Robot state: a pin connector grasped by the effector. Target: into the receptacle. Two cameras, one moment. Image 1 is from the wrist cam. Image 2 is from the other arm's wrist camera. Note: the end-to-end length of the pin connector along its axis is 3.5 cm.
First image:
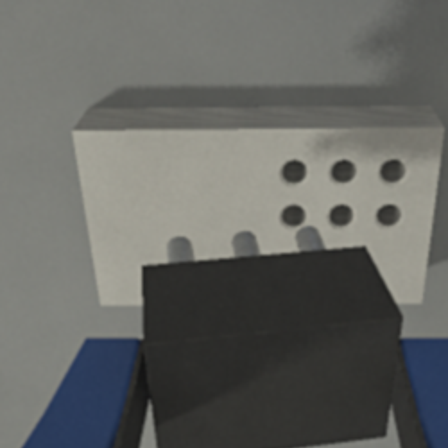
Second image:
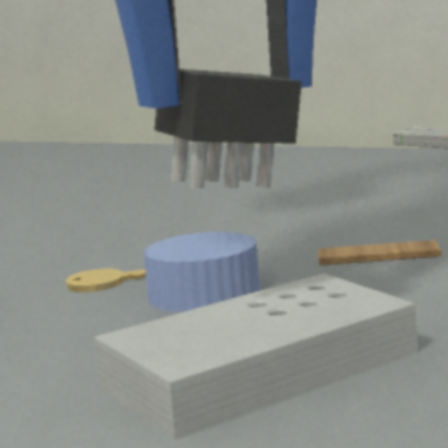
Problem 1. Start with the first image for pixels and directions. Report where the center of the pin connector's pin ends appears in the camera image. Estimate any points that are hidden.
(244, 268)
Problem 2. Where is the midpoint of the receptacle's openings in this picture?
(342, 195)
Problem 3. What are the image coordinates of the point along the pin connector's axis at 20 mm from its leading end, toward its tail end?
(261, 334)
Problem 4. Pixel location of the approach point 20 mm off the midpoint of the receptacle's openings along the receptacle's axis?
(351, 233)
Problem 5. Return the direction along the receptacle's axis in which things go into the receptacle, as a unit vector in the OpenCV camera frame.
[0.00, -0.52, 0.85]
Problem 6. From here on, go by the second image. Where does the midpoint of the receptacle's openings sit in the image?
(298, 298)
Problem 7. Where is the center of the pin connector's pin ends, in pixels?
(221, 183)
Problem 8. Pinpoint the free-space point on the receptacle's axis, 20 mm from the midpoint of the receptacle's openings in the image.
(294, 240)
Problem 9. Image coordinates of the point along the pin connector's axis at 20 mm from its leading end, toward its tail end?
(226, 120)
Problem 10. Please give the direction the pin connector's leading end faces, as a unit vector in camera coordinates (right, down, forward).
[-0.10, 0.99, 0.08]
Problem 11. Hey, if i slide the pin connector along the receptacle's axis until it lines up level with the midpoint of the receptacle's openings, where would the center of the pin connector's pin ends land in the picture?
(231, 312)
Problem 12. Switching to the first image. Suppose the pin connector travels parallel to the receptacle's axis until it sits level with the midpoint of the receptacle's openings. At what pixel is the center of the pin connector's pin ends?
(249, 178)
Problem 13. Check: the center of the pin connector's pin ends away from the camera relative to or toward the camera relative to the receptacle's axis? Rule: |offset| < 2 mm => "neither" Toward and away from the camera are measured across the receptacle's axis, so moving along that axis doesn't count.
Toward
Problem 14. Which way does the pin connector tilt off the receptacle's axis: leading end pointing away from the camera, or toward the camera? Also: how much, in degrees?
Toward, 4°
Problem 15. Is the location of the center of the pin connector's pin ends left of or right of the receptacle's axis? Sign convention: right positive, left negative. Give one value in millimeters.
-22.4
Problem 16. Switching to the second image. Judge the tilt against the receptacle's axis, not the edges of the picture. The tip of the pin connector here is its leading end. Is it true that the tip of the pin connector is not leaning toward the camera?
No
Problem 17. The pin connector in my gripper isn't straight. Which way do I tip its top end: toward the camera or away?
Toward the camera.
